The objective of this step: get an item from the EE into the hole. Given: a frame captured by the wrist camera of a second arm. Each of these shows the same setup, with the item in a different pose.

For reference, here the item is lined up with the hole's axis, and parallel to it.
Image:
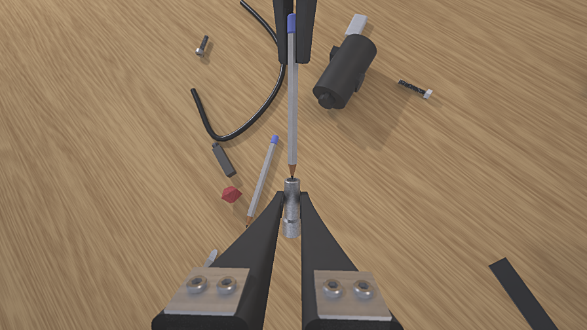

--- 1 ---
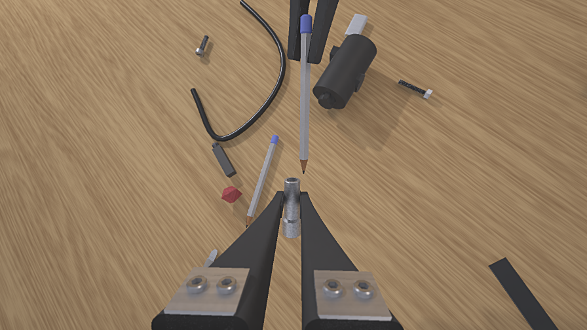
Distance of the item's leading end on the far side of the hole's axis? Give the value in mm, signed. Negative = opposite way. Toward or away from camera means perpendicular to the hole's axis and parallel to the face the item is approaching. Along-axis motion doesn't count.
7.4
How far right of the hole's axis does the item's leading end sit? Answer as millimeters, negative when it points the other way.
8.4
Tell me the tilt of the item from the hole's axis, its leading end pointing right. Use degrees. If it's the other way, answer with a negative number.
0
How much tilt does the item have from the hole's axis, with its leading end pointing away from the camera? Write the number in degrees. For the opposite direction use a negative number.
0

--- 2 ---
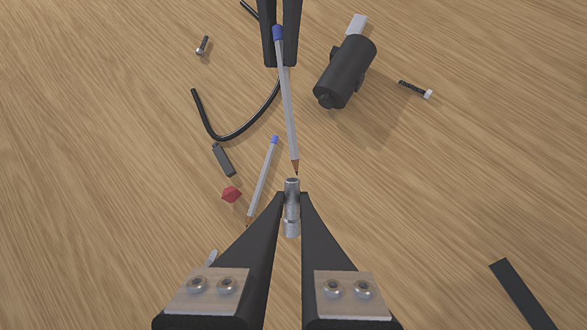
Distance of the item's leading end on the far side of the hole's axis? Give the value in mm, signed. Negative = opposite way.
3.1
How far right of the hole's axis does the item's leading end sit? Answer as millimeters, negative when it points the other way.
3.5
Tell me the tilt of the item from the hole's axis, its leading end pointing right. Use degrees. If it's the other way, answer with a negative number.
8
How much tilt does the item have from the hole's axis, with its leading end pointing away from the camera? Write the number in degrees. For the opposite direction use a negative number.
-10

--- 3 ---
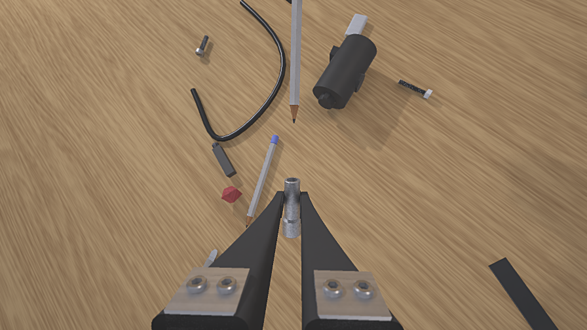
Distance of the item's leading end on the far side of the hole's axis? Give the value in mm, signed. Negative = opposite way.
1.5
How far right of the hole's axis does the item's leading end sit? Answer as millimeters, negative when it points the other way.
0.9
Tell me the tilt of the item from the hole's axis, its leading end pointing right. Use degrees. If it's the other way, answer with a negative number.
-1
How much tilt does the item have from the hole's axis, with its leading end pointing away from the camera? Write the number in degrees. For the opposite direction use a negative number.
-7

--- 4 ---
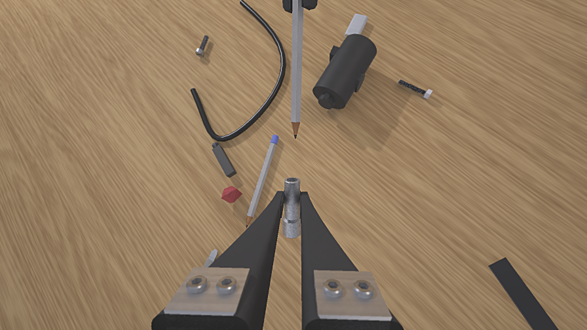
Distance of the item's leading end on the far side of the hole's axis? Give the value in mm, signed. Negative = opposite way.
2.9
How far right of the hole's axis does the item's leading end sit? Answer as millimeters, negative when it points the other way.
2.0
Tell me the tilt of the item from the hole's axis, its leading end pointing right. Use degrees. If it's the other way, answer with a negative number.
0
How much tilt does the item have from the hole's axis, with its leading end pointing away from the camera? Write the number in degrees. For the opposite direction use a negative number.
3

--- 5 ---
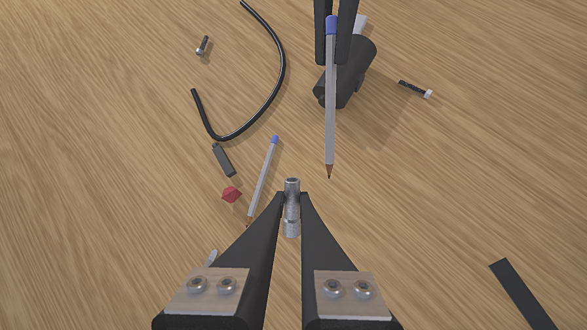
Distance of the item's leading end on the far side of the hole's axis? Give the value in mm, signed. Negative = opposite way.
4.6
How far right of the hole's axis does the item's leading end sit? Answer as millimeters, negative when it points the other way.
27.0
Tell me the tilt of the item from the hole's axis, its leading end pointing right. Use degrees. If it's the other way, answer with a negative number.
2
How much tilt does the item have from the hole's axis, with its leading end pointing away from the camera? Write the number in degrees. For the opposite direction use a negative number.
1

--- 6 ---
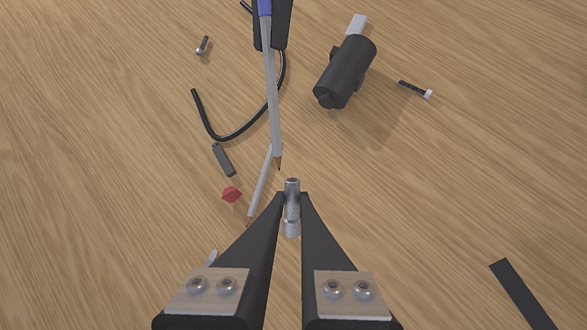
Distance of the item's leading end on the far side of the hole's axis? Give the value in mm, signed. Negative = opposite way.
-0.6
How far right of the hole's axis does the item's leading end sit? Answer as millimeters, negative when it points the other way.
-9.5
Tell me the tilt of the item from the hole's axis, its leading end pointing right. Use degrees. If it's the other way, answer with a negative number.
4
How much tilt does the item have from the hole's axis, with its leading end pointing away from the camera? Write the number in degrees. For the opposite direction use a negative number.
6

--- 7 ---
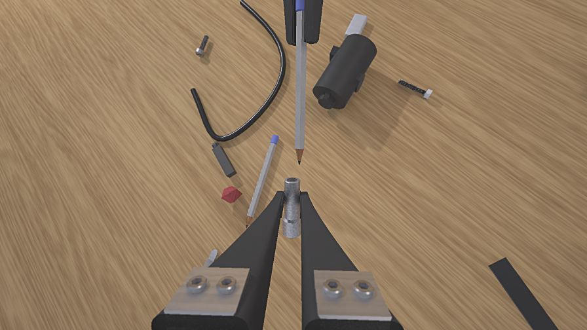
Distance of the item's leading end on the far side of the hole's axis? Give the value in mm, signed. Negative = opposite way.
-0.5
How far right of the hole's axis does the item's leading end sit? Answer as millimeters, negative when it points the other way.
5.0
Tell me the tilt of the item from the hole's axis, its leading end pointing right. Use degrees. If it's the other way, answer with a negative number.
0
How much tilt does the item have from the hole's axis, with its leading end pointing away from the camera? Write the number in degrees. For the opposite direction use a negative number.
0
